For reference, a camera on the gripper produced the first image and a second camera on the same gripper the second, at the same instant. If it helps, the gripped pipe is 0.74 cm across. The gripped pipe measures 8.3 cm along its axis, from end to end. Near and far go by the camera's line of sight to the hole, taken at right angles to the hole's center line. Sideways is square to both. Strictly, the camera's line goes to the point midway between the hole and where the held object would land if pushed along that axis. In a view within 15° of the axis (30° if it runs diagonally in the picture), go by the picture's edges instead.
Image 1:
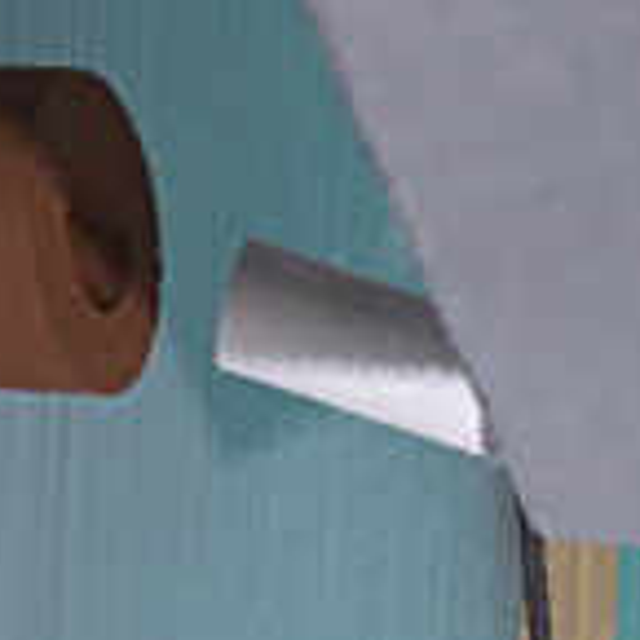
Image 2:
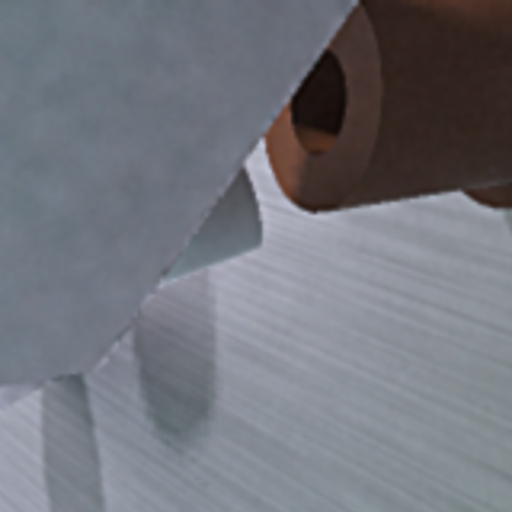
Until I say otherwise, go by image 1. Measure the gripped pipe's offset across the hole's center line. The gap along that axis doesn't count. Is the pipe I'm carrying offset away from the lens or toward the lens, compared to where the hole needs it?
It's offset away from the lens.

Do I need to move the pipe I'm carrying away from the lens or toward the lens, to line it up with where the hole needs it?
I need to move it toward the lens.

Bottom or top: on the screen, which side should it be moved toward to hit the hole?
top

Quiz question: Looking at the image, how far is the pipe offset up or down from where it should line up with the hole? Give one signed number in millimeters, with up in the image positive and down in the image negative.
-3.0 mm

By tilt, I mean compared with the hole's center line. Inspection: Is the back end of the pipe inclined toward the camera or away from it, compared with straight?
The back end is inclined 12° away from the camera.

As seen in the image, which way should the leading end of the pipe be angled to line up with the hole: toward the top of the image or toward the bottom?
bottom

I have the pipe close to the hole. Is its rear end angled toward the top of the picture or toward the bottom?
Bottom

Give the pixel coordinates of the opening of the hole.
[99, 236]

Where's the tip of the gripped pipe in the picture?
[235, 301]

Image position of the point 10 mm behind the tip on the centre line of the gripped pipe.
[409, 362]

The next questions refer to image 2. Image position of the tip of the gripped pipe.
[246, 203]

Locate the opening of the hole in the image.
[317, 102]

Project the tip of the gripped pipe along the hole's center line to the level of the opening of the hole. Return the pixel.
[301, 194]

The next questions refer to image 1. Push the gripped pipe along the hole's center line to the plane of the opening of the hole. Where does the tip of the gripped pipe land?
[152, 297]

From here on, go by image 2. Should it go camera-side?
Yes.
